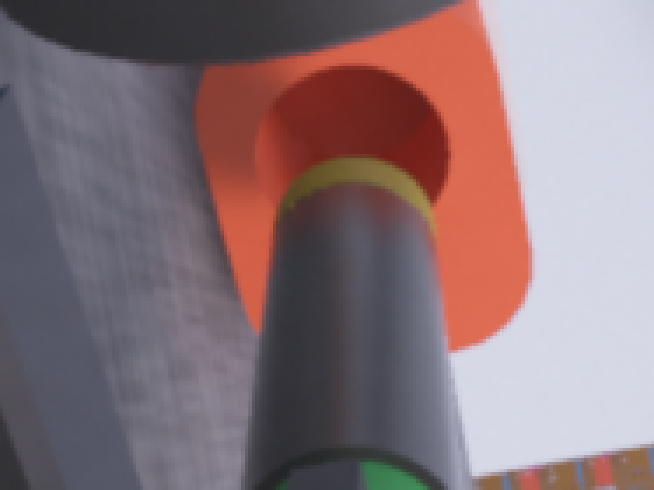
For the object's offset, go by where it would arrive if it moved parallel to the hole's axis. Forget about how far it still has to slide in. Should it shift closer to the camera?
Yes

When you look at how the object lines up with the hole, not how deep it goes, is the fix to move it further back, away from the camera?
No

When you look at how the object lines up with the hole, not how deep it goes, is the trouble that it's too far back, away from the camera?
Yes
